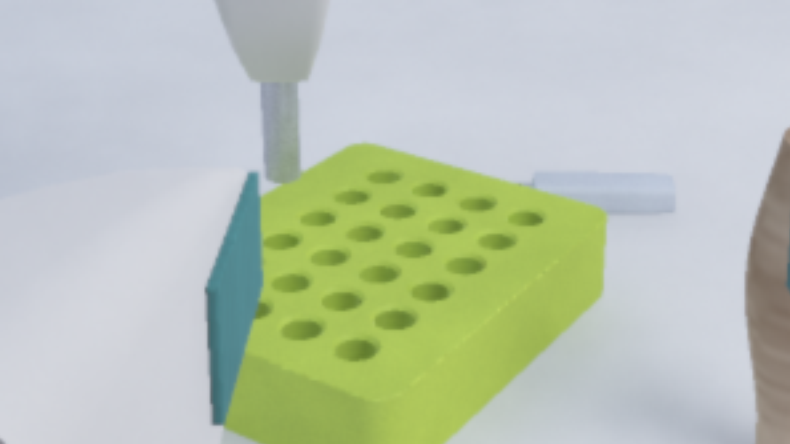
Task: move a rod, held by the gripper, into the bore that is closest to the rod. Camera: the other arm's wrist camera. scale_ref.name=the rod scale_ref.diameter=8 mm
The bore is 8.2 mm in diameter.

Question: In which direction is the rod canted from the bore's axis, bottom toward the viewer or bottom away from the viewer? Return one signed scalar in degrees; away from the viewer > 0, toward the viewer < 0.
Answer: 2
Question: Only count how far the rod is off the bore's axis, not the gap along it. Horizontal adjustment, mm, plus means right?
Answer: -1 mm
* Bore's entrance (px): (281, 239)
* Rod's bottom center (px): (283, 175)
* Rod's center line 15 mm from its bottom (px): (280, 112)
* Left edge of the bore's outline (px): (262, 239)
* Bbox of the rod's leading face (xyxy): [264, 166, 301, 183]
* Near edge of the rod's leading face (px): (283, 183)
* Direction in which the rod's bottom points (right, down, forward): [0.00, 0.91, 0.41]
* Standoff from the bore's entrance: 16 mm
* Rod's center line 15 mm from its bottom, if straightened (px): (280, 111)
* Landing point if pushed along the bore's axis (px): (285, 239)
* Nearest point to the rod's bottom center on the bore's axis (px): (278, 174)
